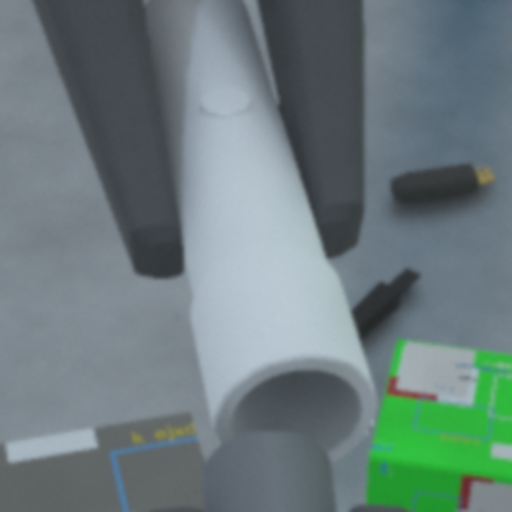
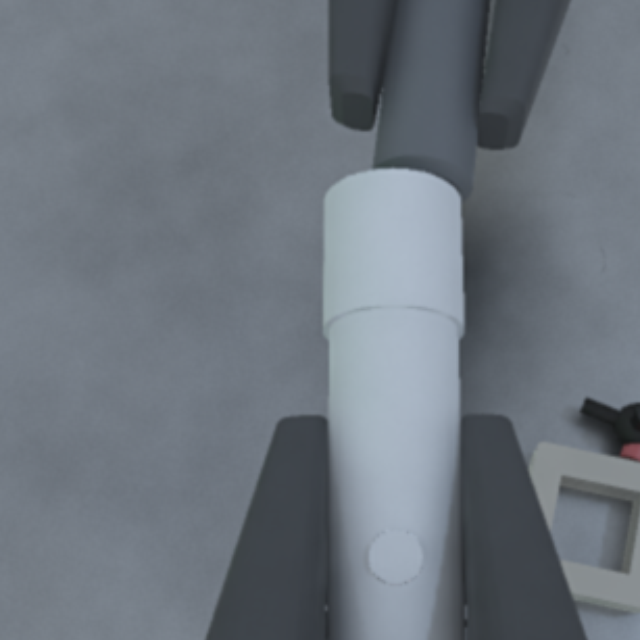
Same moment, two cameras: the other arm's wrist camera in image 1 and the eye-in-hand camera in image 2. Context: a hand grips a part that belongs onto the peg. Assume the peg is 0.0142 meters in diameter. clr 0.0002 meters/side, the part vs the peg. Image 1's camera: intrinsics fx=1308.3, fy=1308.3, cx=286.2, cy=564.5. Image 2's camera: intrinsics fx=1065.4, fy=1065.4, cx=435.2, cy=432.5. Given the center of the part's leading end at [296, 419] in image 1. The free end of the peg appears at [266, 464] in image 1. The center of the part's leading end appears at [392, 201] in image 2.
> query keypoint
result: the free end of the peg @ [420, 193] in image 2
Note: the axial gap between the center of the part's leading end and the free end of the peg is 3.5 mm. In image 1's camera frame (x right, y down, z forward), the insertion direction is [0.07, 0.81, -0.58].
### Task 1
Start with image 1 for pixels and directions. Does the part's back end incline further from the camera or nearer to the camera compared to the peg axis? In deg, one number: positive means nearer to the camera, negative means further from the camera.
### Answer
-2
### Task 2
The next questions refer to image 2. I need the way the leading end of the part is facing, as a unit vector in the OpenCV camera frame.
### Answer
[-0.02, -0.96, 0.27]
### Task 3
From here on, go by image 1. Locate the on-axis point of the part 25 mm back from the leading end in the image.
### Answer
[258, 274]
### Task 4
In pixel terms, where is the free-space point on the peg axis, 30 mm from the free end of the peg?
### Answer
[252, 277]
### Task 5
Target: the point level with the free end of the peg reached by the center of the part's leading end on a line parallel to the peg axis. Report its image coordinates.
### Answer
[298, 443]
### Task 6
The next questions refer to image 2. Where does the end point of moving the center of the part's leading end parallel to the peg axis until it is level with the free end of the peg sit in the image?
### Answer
[395, 178]
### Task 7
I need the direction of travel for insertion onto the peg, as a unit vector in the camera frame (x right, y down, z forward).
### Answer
[0.09, -0.94, 0.31]
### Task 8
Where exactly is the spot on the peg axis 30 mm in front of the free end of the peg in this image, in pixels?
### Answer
[398, 396]
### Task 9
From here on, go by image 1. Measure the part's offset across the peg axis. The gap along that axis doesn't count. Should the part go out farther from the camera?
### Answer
Yes
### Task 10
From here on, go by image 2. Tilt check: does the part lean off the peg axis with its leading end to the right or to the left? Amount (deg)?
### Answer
7° left
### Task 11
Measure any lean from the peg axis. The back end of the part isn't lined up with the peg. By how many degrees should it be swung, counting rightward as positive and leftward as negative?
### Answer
-7°
